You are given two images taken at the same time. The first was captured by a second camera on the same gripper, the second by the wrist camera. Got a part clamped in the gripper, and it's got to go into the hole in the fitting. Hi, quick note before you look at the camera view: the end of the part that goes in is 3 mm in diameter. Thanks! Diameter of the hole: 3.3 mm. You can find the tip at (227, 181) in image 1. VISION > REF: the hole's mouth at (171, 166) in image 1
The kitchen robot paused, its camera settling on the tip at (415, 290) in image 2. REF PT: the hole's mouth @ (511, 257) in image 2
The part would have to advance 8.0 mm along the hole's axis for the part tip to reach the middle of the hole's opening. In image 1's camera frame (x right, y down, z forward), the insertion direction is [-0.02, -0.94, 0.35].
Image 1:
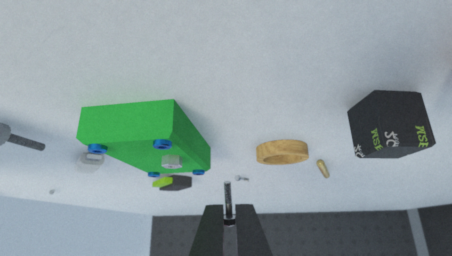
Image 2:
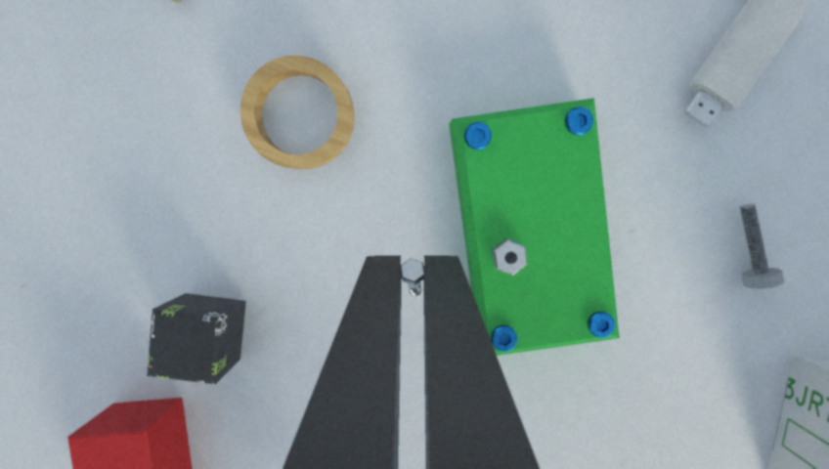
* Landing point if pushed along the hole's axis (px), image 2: (415, 284)
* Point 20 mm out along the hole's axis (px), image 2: (529, 272)
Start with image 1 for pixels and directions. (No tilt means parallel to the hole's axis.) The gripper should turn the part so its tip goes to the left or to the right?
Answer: So the tip goes to the right.
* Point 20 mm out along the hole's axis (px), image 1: (169, 215)
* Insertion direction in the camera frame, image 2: [0.00, -0.10, 0.99]
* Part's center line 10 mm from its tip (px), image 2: (413, 279)
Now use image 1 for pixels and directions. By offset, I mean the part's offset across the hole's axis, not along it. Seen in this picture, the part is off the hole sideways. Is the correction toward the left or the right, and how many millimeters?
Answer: Toward the left, 22.9 mm
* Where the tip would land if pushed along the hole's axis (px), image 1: (226, 162)
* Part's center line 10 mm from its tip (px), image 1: (228, 206)
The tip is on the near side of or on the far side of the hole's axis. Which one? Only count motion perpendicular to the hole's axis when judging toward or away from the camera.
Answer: Near side
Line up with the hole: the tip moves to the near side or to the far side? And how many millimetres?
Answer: 9.2 mm to the far side
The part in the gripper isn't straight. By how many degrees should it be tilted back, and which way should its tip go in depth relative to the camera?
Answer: 26°, tip away from the camera
